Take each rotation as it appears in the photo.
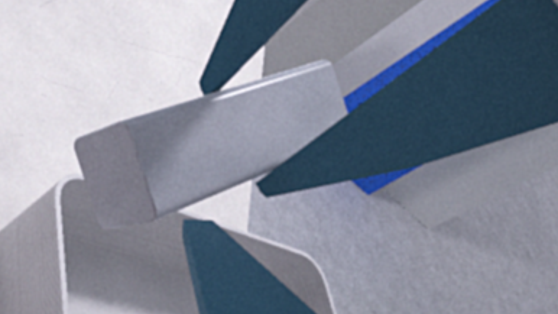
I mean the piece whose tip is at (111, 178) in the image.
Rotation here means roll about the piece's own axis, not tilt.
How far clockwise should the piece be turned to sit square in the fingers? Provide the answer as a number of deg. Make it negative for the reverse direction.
-17
